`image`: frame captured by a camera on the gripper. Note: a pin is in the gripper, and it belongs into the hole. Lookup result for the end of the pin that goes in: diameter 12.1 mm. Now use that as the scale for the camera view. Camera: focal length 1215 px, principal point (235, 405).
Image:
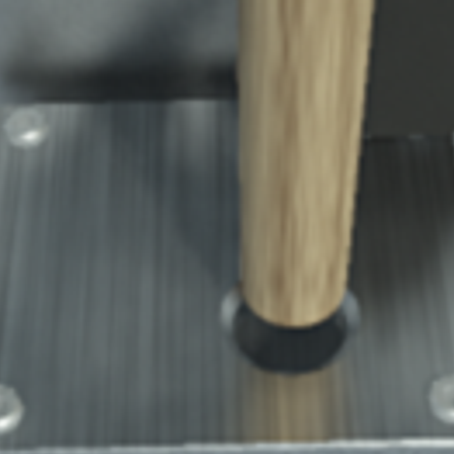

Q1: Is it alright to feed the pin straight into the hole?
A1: Yes. It's lined up and straight, so guide it straight in.
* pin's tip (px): (293, 284)
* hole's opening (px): (290, 318)
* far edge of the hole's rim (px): (291, 273)
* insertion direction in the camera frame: [0.02, 0.55, 0.84]
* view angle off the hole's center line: 37.3°
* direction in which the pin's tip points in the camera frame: [0.02, 0.54, 0.84]
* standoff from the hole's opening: 5.7 mm
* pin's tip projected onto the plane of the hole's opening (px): (292, 314)
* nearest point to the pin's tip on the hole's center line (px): (291, 288)
